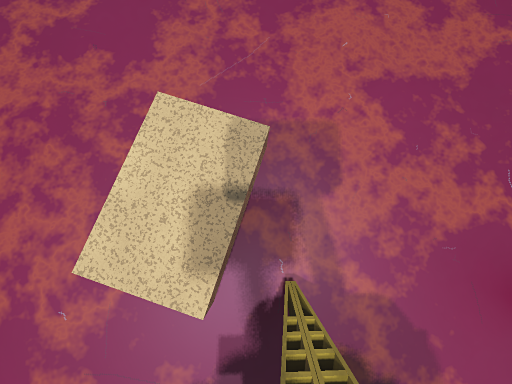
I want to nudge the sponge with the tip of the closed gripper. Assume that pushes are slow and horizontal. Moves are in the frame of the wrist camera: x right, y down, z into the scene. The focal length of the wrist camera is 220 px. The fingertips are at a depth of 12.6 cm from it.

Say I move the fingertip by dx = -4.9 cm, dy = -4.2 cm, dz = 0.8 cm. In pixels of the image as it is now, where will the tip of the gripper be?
[207, 215]

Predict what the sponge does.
It slides along with almost no turn.
